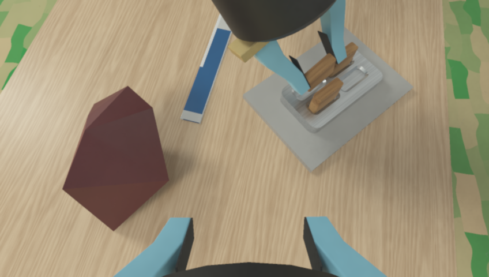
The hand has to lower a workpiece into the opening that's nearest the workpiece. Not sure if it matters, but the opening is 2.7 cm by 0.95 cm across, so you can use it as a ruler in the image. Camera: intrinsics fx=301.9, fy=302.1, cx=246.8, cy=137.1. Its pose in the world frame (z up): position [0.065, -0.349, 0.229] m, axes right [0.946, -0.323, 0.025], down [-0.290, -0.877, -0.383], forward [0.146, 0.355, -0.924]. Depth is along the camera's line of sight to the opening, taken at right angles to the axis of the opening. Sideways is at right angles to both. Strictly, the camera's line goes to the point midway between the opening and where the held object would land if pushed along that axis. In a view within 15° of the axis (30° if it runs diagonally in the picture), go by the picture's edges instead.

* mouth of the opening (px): (309, 86)
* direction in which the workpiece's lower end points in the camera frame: [0.18, 0.20, 0.96]
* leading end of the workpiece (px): (318, 78)

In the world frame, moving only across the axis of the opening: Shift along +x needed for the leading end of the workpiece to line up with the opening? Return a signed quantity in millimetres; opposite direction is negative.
-3.1
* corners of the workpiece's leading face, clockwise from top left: (302, 85), (326, 64), (333, 71), (309, 92)

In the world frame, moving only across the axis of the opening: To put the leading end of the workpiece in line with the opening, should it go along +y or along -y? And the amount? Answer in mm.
+y, 3.0 mm
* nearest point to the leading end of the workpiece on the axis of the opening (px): (312, 76)

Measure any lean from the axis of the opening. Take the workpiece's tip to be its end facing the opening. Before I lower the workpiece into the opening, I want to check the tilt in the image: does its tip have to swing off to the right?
No

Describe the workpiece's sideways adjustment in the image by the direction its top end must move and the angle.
Right, 6.2°

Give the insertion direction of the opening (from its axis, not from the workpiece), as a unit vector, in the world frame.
[0.00, 0.00, -1.00]
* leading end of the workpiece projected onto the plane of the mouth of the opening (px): (313, 88)

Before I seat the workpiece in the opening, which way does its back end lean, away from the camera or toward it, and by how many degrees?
Toward the camera, by 14.7 degrees.

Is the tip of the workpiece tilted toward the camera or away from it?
away

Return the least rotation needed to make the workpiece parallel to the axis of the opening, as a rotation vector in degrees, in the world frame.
[-7, 14, 0]
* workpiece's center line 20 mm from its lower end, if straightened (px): (324, 62)
